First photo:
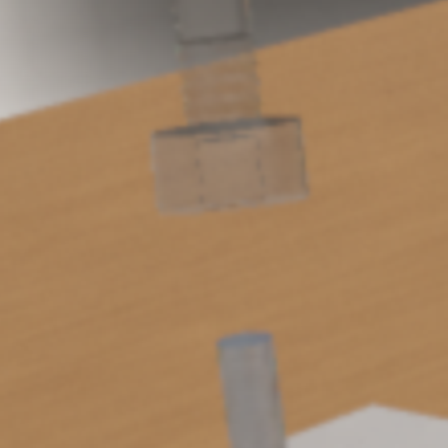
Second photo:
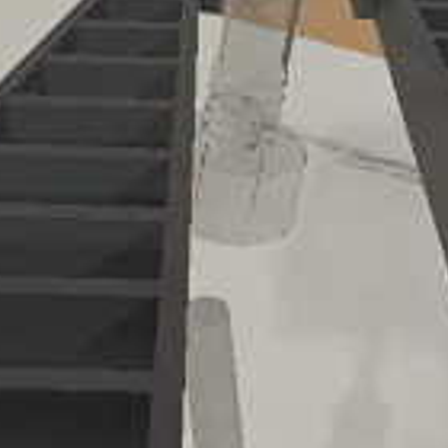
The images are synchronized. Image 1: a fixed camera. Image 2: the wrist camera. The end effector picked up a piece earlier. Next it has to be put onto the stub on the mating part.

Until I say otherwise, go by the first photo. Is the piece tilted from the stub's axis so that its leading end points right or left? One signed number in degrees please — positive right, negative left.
-1
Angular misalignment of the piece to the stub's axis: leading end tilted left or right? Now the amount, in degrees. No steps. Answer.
1° left
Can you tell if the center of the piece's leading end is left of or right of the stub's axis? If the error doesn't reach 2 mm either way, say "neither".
neither
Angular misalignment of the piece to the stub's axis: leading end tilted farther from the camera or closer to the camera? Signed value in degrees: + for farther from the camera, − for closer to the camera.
-15
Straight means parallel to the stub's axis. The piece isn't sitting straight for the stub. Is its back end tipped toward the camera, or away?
Away
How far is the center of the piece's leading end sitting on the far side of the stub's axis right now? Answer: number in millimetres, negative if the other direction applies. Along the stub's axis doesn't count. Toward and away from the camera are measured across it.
4.2
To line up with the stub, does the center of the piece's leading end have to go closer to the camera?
Yes
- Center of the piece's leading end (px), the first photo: (233,205)
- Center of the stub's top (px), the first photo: (244,339)
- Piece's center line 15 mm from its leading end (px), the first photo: (220,86)
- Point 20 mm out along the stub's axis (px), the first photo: (224,184)
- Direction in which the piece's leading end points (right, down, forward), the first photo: [0.11, 0.99, -0.03]
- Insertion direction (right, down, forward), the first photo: [0.12, 0.96, 0.24]
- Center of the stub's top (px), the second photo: (203,311)
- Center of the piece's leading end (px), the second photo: (223,207)
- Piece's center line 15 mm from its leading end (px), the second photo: (243,105)
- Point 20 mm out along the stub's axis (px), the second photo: (188,184)
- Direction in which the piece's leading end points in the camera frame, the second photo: [-0.18, 0.93, 0.32]
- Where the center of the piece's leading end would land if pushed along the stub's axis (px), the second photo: (234,309)
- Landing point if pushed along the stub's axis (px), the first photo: (250,330)
